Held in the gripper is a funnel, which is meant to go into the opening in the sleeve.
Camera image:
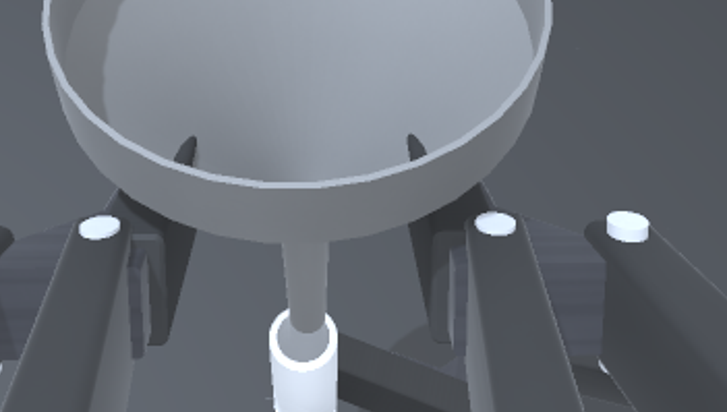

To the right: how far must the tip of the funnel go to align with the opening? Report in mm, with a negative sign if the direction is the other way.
-0.9
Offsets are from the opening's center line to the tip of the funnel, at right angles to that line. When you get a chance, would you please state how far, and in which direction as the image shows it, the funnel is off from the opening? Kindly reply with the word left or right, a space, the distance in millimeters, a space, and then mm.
right 0.9 mm
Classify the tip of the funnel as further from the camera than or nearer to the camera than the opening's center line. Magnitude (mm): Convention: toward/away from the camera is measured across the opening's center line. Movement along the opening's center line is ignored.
further, 2.0 mm
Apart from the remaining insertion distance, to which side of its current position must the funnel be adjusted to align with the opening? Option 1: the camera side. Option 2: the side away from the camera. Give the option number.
1
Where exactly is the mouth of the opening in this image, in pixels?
(303, 336)
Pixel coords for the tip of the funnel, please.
(307, 316)
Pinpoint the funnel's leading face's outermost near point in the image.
(308, 333)
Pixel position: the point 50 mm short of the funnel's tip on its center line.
(302, 150)
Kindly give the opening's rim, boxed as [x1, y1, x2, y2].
[276, 311, 329, 362]
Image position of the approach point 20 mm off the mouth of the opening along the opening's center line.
(301, 280)
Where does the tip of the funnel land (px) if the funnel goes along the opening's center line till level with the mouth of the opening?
(307, 326)
